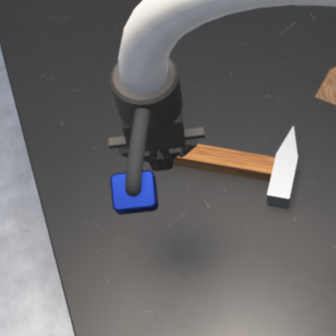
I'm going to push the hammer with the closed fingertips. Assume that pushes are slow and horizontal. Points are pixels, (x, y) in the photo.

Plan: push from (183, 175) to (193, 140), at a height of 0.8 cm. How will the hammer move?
It slides, and turns clockwise by about 25° (seen from above).
